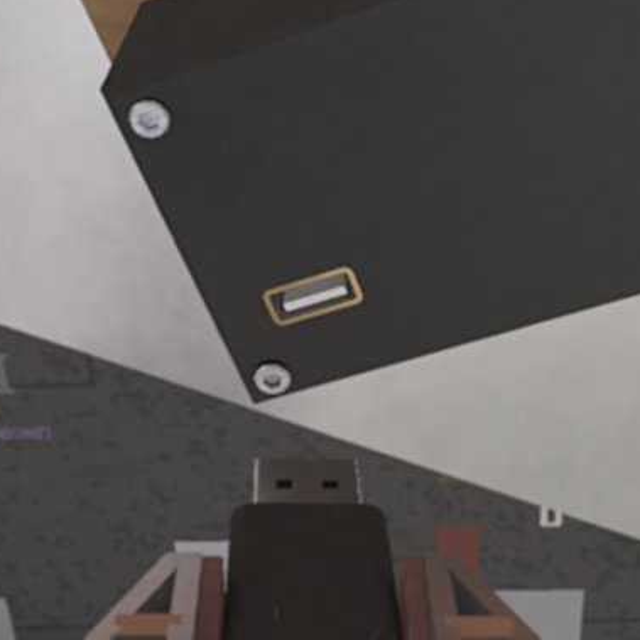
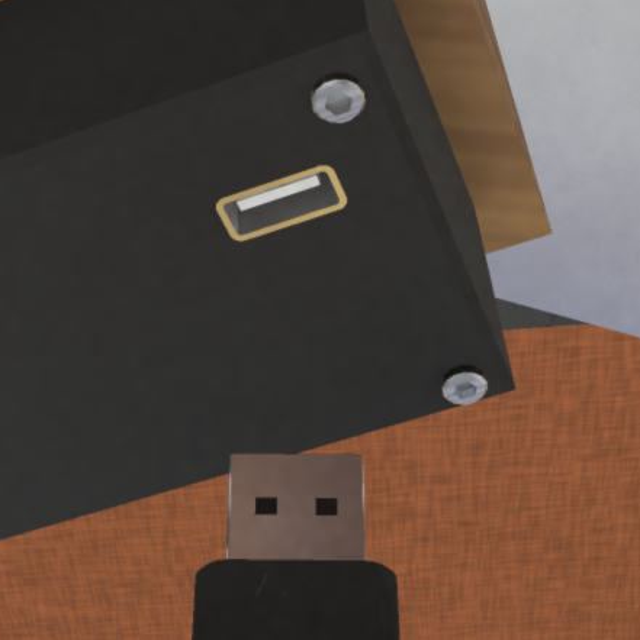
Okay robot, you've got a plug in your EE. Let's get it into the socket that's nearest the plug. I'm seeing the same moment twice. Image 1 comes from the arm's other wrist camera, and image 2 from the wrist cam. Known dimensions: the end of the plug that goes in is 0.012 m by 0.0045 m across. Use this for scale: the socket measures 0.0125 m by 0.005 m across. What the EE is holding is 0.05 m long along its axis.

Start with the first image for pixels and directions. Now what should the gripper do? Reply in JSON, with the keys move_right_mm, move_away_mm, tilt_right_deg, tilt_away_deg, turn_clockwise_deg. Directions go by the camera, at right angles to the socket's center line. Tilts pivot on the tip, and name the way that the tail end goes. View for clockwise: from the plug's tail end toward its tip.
{"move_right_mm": -0.1, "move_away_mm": 0.0, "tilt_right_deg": -2, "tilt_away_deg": 9, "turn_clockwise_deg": -21}
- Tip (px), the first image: (305, 474)
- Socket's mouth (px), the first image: (312, 296)
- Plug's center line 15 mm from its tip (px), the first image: (308, 550)
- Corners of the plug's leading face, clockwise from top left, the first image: (255, 457), (356, 458), (355, 490), (255, 489)
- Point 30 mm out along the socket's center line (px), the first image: (307, 423)
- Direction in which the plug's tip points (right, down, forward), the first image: [-0.01, -0.36, 0.93]
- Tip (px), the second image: (296, 466)
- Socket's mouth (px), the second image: (281, 203)
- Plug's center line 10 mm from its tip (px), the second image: (295, 562)
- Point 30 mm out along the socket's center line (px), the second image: (292, 393)
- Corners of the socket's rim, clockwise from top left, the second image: (221, 204), (325, 169), (341, 202), (238, 236)
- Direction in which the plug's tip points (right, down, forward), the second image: [0.01, -0.74, 0.67]
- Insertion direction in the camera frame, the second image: [-0.03, -0.63, 0.77]
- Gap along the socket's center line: 39.4 mm
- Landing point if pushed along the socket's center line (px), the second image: (280, 203)
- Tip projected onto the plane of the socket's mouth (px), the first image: (313, 297)
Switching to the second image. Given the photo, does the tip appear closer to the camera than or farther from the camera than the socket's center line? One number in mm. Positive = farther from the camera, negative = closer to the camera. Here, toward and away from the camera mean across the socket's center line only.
-0.1
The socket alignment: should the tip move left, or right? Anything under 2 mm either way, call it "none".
none
